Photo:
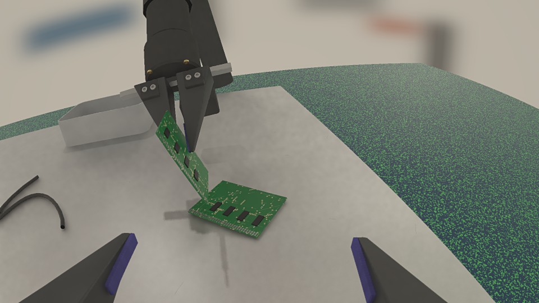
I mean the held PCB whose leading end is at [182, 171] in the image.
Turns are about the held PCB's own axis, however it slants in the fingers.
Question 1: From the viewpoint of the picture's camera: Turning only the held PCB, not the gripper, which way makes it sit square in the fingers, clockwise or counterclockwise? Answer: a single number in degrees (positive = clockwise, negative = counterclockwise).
16
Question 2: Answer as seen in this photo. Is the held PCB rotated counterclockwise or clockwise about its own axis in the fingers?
counterclockwise
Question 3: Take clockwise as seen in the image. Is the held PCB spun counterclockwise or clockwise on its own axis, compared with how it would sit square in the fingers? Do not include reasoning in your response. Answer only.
counterclockwise
